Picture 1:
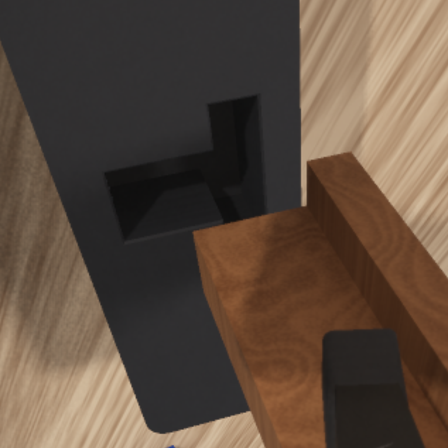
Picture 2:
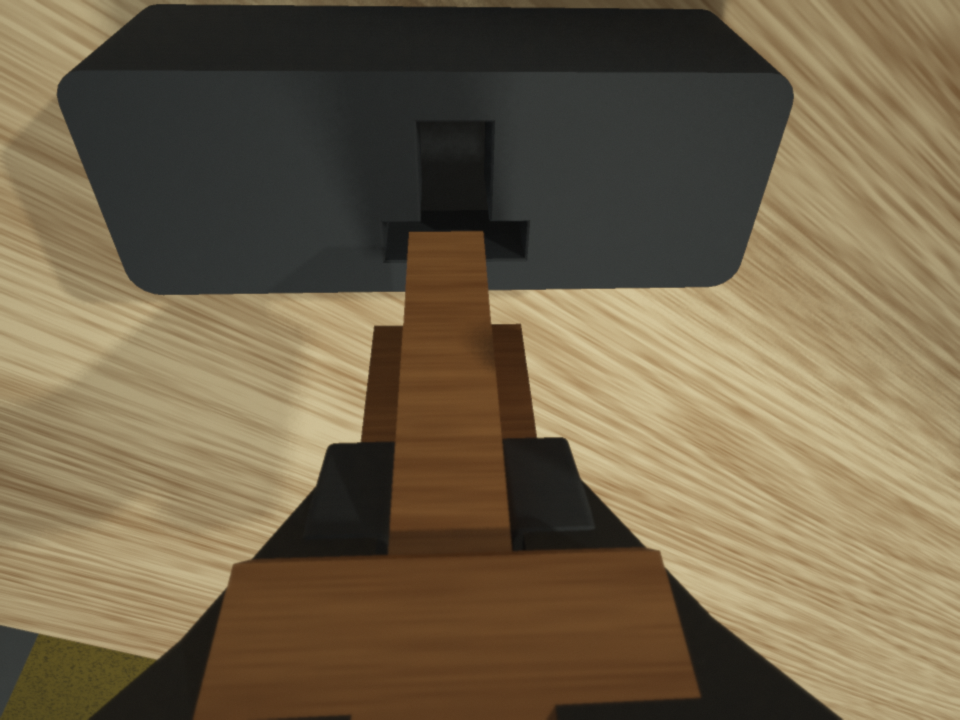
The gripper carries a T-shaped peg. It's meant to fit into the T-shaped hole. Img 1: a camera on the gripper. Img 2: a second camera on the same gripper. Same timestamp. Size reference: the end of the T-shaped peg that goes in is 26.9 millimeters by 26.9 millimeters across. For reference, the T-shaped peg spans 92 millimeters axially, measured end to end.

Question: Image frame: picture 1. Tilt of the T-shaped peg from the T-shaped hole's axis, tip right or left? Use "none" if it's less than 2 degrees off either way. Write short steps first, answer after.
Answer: Tip at (271, 241)
20 mm back along its center line: (310, 315)
If it were straight, that would be at (310, 315)
The difference has a component of 0.7 px right
At about 6.47 px/mm, that's 0.7 / 6.47 = 0.1 mm
Its rear end leans asin(0.1 / 20) = 0° that way
Answer: none
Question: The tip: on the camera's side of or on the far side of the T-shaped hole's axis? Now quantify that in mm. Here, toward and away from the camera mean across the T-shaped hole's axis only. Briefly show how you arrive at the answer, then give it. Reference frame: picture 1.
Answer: Picture 1: tip at (271, 241), T-shaped hole at (190, 194)
Picture 2: tip at (447, 294), T-shaped hole at (454, 196)
Let g be the gap along the axis, d the offset away from picture 1's camera, and s the offset to the right in picture 1
s ≈ 9.4 mm
In picture 1 it looks 11.9 mm out along the axis: 0.51 g + 0.86 d - 0.07 s = 11.9
In picture 2 it looks -2.1 mm across the axis (right is positive): -0.97 d + 0.26 s = -2.1
Solving: g = 16.7 mm, d = 4.7 mm
Answer: 4.7 mm to the far side
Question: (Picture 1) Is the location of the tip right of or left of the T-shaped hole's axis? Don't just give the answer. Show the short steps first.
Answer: Tip at (271, 241), T-shaped hole at (190, 194)
Gap along the axis ≈ 16.5 mm
Pushed straight in, it lands at (245, 191)
Its miss has a component of 50.4 px right
Scale that way ≈ 5.38 px/mm
Offset = 50.4 / 5.38 = 9.4 mm
Answer: right
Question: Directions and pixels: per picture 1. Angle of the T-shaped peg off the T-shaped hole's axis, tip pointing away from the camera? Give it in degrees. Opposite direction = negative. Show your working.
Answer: If it were straight, the T-shaped peg would be seen about 37° from end-on
It's seen about 38° from end-on
Its rear end leans 38 - 37 = 1° away from the camera, so its tip points towards the camera
Answer: -1
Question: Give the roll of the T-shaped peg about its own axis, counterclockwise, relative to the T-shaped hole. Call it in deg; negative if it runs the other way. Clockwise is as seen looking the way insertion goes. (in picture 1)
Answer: 0
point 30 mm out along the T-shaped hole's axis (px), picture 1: (233, 295)
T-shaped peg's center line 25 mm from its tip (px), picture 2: (448, 392)
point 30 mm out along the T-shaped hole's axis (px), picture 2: (459, 290)
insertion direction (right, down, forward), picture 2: [-0.06, -0.66, 0.75]
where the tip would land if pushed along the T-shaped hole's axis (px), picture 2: (446, 244)
